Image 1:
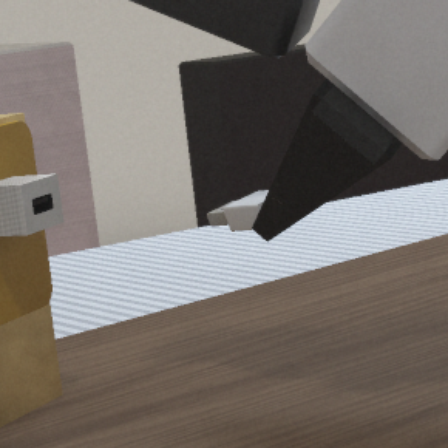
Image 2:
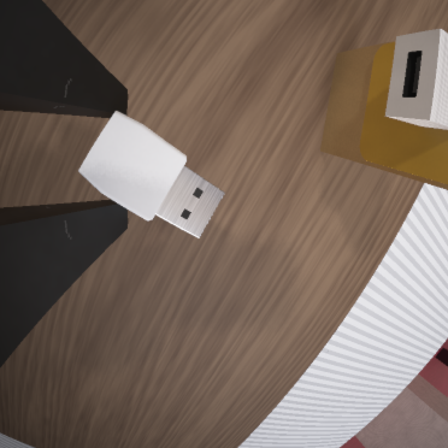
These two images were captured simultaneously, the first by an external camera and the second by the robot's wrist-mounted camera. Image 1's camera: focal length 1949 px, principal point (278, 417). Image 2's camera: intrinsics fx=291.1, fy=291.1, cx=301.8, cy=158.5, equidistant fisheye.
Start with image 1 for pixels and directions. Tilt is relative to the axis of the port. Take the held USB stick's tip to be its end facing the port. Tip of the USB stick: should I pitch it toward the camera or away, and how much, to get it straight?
Toward, 30°
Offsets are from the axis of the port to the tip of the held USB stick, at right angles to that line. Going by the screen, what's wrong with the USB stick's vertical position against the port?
It's low
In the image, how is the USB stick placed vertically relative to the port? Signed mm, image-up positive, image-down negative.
-6 mm
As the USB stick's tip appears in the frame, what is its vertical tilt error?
Tip tilted down
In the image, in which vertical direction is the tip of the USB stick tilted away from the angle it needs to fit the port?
Down
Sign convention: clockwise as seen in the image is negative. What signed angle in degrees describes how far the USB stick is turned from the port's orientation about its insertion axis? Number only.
10
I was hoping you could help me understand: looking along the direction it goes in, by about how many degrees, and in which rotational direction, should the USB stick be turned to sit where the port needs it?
10° clockwise
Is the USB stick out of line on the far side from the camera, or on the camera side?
On the far side from the camera, 42 mm.
